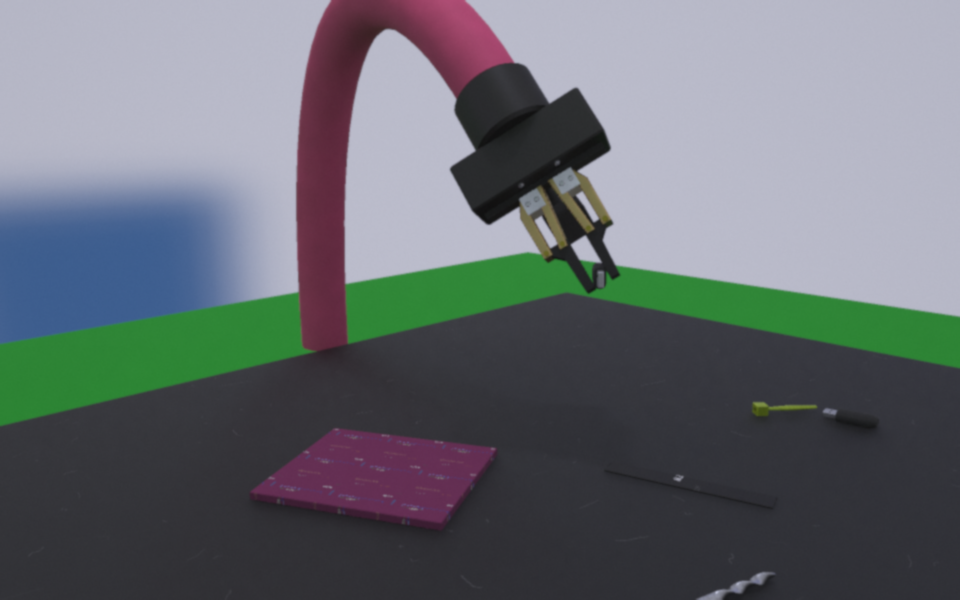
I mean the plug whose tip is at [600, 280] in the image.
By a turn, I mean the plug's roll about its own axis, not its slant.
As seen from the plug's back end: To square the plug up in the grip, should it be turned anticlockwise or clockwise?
Clockwise

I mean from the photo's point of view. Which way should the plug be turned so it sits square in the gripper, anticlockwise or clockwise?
Anticlockwise

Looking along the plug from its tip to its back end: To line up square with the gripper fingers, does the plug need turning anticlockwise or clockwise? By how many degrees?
31.2° anticlockwise

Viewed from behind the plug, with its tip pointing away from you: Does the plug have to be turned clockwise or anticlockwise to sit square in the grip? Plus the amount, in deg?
31.2° clockwise
